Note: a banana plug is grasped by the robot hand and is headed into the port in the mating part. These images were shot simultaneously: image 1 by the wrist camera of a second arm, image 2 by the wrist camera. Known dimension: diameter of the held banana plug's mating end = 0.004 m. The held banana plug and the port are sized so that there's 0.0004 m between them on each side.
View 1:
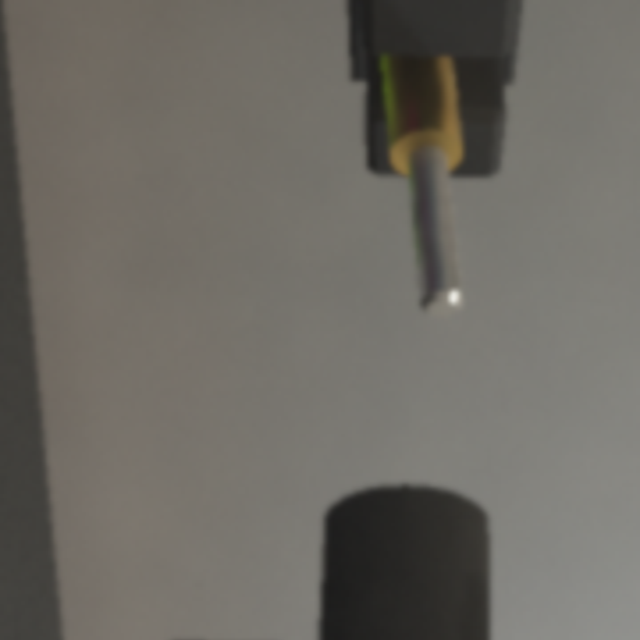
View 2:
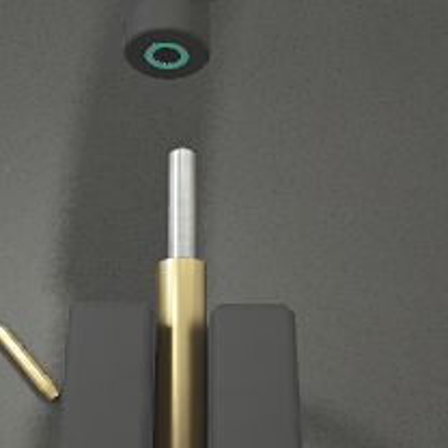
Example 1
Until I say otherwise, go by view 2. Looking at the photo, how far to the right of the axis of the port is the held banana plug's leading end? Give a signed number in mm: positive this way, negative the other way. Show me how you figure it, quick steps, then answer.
Tip at (182,151), port at (166,55)
Gap along the axis ≈ 20.2 mm
Pushed straight in, it lands at (184,45)
Its miss has a component of 17.1 px to the right
Scale that way ≈ 6.01 px/mm
Offset = 17.1 / 6.01 = 2.8 mm
=> 2.8

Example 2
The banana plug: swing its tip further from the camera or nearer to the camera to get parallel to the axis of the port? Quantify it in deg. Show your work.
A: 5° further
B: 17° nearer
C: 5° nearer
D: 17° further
Tip at (182,151)
30 mm back along its center line: (181,349)
If it were straight, that would be at (178,345)
The difference has a component of 5.6 px further from the camera
At about 2.1 px/mm, that's 5.6 / 2.1 = 2.7 mm
Its tail end leans asin(2.7 / 30) = 5° that way, so its tip points nearer to the camera
=> A

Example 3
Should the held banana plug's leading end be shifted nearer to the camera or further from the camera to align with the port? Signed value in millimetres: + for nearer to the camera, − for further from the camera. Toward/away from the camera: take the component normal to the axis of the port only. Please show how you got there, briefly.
View 2: tip at (182,151), port at (166,55)
View 1: tip at (442,308), port at (406,518)
Let g be the gap along the axis, d the offset away from view 2's camera, and s the offset to the right in view 2
s ≈ 2.8 mm
In view 2 it looks 14.4 mm out along the axis: 0.8 g + 0.6 d - 0.01 s = 14.4
In view 1 it looks 2.9 mm across the axis (right is positive): -1.0 d - 0.02 s = 2.9
Solving: g = 20.3 mm, d = -3.0 mm
=> -3.0

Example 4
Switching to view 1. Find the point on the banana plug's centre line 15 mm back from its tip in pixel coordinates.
(429,179)

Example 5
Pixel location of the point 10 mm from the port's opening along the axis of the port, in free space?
(408,419)

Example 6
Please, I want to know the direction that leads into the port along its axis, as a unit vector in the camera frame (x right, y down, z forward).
[-0.01, 0.89, -0.45]

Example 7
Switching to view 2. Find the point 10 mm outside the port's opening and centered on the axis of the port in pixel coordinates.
(165,105)

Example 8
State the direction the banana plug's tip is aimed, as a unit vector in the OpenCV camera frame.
[-0.01, -0.91, 0.41]

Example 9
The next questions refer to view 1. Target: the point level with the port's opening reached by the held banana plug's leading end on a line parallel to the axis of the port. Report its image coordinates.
(441,505)
